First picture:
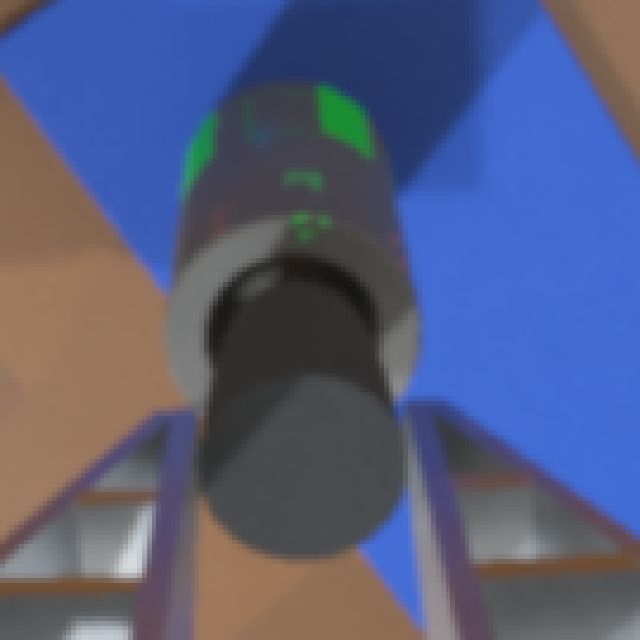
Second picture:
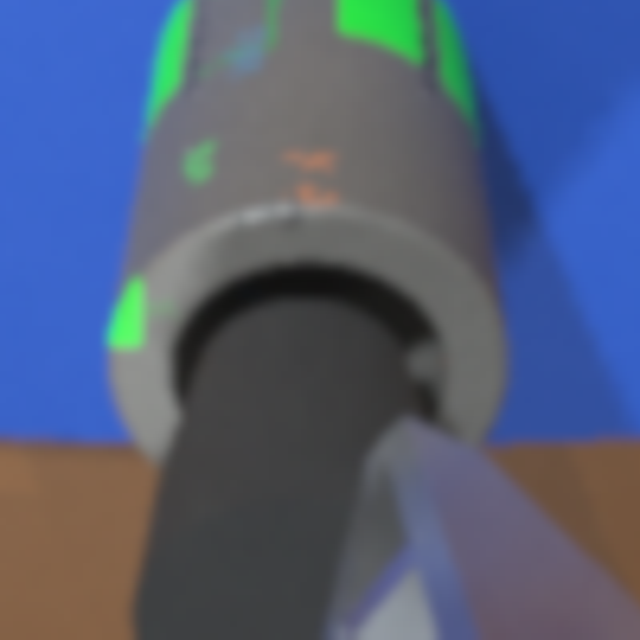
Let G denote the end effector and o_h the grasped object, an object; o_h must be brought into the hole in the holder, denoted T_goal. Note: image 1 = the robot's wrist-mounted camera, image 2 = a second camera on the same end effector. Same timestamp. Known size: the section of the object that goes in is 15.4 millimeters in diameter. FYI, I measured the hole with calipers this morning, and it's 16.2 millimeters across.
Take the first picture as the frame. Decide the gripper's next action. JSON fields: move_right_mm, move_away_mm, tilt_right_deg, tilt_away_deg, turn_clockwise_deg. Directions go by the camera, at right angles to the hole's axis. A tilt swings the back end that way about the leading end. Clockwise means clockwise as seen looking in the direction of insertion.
{"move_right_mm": -0.2, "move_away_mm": -0.1, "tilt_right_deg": 0, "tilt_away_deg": 0, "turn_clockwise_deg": 0}
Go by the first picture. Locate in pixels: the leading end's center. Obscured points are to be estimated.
[296, 344]
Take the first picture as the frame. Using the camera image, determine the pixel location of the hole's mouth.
[293, 338]
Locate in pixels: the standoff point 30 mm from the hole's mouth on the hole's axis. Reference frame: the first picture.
[300, 511]
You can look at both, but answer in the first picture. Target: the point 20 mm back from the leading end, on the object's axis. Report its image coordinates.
[302, 454]
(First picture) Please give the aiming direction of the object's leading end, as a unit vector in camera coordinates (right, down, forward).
[-0.03, -0.41, 0.91]
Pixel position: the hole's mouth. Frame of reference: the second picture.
[308, 375]
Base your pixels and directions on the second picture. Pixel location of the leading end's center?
[305, 386]
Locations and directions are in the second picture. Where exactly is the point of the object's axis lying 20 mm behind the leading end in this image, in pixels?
[300, 594]
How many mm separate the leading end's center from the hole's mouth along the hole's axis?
1 mm
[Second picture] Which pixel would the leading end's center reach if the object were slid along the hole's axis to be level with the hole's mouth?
[305, 376]
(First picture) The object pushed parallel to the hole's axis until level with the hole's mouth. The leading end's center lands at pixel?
[295, 339]
